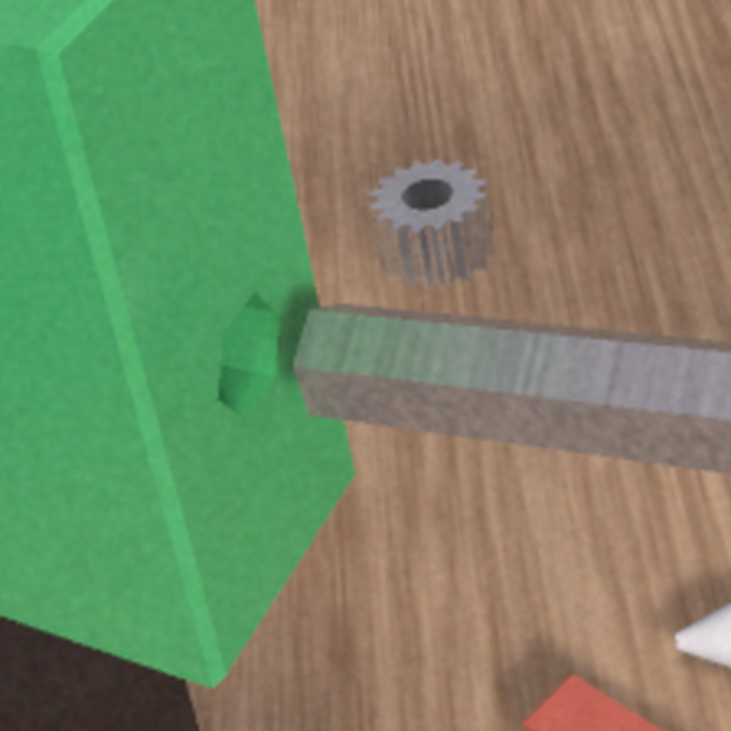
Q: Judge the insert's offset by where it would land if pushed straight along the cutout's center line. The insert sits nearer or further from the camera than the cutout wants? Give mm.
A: Nearer, 1.7 mm.
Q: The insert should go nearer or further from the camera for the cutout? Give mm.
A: Further, 1.7 mm.
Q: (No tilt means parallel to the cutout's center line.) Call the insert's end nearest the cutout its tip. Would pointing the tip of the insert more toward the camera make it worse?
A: No
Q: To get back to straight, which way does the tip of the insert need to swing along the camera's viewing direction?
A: Toward the camera
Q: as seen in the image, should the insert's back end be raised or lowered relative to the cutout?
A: it should be lowered.
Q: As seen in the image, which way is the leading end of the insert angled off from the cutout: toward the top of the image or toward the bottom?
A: bottom
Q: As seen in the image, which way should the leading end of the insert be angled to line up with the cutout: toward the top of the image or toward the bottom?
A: top
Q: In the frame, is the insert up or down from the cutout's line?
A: It's up from the line in the frame.
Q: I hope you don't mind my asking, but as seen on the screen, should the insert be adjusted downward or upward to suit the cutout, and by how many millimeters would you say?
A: Downward, 1.5 mm
